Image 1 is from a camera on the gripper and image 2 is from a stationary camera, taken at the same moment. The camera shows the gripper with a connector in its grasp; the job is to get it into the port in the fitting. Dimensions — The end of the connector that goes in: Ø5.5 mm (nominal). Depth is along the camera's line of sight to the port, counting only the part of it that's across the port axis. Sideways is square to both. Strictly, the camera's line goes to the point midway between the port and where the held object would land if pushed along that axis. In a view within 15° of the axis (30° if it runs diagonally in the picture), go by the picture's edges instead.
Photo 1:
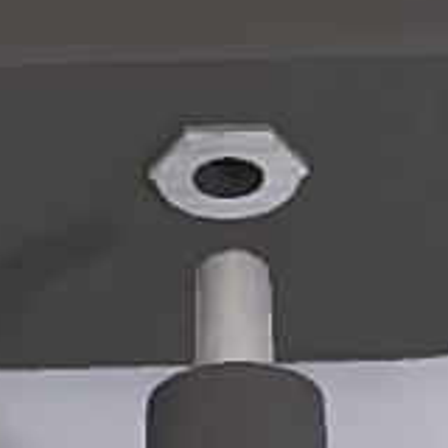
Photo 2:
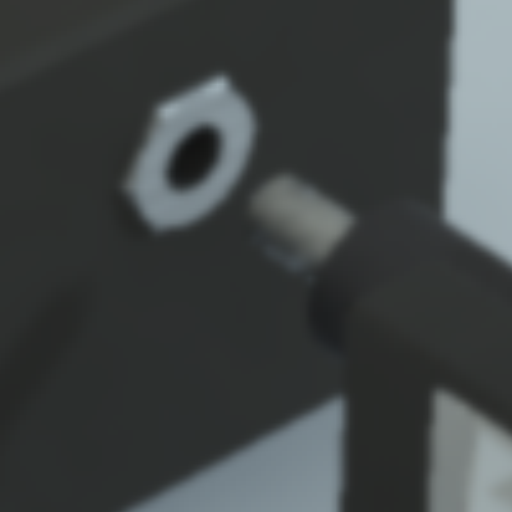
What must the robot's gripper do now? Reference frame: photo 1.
It's lined up and straight, so slide it straight in.
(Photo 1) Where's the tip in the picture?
(231, 263)
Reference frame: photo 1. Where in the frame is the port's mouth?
(228, 178)
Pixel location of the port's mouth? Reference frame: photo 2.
(194, 158)
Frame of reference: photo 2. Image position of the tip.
(265, 205)
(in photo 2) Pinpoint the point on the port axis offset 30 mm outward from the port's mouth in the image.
(488, 357)
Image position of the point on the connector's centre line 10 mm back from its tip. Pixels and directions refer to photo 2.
(363, 270)
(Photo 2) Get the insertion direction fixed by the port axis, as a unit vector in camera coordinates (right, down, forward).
[-0.57, -0.41, 0.72]
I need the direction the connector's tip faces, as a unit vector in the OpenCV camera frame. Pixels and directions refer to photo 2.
[-0.57, -0.41, 0.72]
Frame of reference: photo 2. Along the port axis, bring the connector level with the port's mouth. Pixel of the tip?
(195, 157)
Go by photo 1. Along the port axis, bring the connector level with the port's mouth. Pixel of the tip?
(229, 177)
